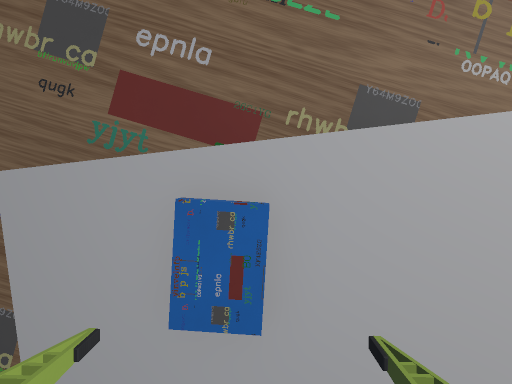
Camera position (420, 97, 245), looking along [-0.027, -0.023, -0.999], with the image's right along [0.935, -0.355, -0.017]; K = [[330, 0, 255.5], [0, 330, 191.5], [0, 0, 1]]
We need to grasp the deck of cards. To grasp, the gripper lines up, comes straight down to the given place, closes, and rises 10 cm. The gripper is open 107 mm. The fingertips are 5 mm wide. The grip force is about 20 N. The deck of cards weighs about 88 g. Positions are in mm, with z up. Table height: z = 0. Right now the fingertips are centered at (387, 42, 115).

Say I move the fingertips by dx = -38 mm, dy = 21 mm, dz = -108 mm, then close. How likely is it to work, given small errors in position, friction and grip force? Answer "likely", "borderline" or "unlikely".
unlikely

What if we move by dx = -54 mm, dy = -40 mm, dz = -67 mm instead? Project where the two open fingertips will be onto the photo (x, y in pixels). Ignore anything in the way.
(96, 374) and (271, 379)

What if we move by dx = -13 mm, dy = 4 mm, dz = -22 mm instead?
(93, 314) and (323, 320)

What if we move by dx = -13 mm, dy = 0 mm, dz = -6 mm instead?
(80, 338) and (335, 345)

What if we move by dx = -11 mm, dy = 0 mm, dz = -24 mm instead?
(104, 318) and (329, 324)

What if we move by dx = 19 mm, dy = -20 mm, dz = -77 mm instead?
(198, 297) and (367, 301)
